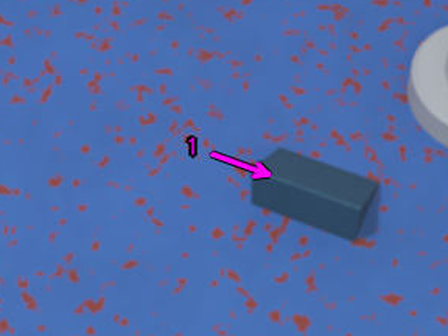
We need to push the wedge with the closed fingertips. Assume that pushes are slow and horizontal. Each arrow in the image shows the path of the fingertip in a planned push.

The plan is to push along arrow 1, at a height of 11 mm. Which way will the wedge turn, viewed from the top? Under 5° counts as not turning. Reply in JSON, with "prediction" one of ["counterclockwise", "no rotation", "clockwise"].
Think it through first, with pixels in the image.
The push goes from (212, 154) to (268, 174).
In the image, it goes mostly right.
The center of mass is at (313, 191).
The push's line passes through the center of mass.
Pushing right, through the center of mass, slides it with almost no turn.
Answer: {"prediction": "no rotation"}
